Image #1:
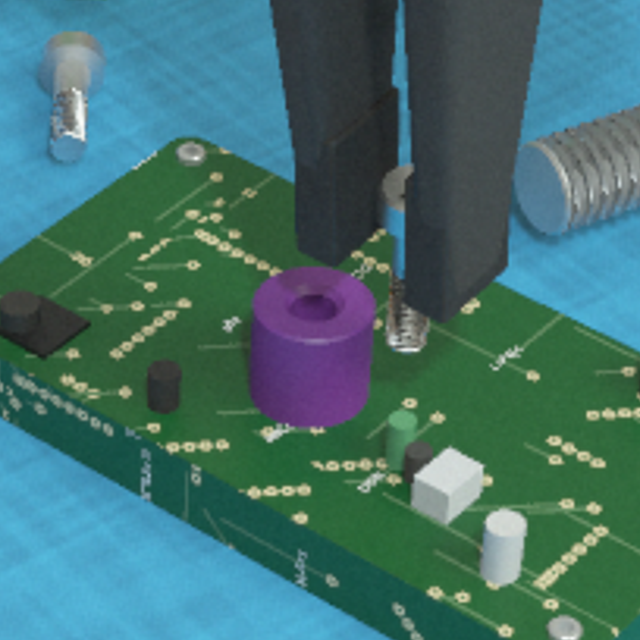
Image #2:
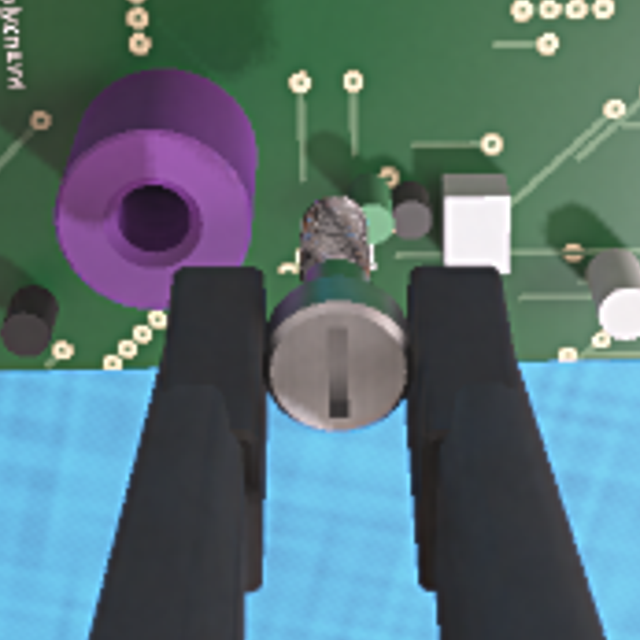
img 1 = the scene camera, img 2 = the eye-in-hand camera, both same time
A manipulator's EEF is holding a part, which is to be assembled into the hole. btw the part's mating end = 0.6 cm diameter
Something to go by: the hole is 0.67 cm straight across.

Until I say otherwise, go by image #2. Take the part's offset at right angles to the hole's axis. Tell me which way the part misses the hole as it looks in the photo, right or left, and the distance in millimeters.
Right, 16.1 millimeters

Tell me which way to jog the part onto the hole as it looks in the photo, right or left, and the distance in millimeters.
Left, 16.1 millimeters

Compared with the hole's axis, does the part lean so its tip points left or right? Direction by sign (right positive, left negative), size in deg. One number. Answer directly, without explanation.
0

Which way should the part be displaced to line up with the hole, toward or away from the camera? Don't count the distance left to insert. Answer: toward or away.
away

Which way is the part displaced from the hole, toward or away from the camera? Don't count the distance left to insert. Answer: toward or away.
toward
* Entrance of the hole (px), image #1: [314, 302]
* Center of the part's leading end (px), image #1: [405, 340]
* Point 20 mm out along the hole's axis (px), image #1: [321, 189]
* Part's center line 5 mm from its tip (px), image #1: [408, 312]
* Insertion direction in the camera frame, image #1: [0.03, 0.70, 0.71]
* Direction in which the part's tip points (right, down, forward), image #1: [0.03, 0.70, 0.71]
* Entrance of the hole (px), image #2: [152, 223]
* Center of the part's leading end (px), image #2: [334, 225]
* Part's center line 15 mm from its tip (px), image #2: [336, 301]
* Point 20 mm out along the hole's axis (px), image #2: [133, 327]
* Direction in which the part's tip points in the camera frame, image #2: [0.00, -0.45, 0.89]
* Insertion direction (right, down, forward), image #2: [0.00, -0.45, 0.89]
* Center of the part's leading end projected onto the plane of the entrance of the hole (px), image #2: [333, 219]
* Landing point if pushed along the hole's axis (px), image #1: [404, 347]
